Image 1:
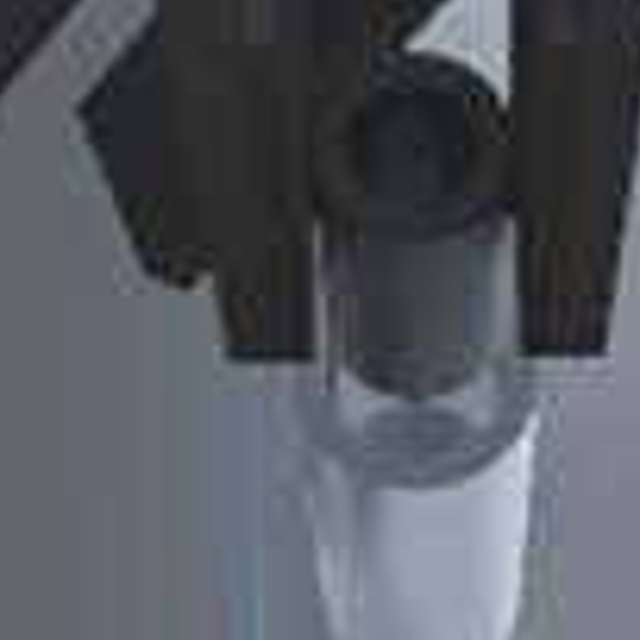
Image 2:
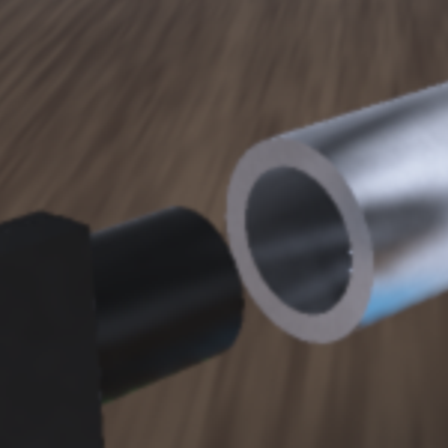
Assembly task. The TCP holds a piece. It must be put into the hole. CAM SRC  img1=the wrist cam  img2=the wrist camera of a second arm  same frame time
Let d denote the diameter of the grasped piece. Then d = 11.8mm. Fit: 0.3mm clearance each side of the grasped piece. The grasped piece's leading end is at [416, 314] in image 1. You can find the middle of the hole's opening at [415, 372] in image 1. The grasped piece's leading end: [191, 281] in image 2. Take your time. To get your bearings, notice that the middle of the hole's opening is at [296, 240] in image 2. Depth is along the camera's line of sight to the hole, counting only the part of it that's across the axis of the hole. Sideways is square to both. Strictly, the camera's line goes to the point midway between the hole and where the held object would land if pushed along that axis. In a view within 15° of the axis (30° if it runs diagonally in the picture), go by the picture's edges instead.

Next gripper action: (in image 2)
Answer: It's lined up and straight, so guide it straight in.
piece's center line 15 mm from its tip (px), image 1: [414, 227]
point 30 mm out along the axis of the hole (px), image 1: [411, 204]
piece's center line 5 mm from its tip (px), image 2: [140, 300]
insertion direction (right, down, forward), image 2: [0.71, -0.16, 0.69]
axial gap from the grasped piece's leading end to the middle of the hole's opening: 11.4 mm
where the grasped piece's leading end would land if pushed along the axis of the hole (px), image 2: [297, 240]
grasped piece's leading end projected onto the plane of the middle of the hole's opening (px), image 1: [417, 372]
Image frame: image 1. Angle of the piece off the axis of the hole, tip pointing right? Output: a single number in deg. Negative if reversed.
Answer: 0
